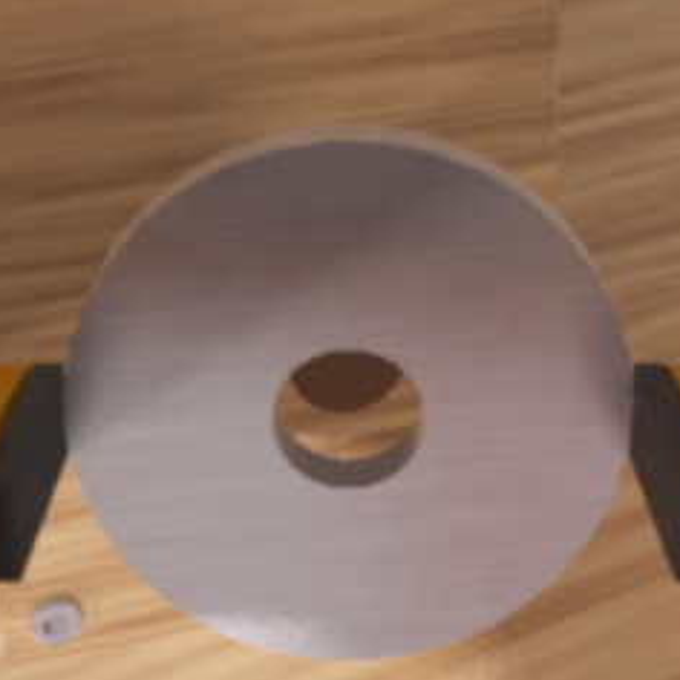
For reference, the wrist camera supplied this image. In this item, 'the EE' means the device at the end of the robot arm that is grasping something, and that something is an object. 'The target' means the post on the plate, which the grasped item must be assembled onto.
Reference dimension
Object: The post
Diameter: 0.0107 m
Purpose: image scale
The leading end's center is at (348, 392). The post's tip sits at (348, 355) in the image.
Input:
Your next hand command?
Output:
Tilt the object's tail end 15 deg right, pivoting on its leading end. Move the object 2 mm right. Then guide it straight on.
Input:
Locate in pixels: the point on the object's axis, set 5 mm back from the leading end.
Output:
(348, 418)
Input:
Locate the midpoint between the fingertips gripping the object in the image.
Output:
(348, 406)
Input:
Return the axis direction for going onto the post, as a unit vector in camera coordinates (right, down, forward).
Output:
[-0.26, -0.43, 0.87]
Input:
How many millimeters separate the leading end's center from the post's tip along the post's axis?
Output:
7 mm
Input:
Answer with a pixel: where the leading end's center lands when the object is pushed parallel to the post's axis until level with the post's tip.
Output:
(326, 358)
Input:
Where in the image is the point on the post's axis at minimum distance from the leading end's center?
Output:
(372, 390)
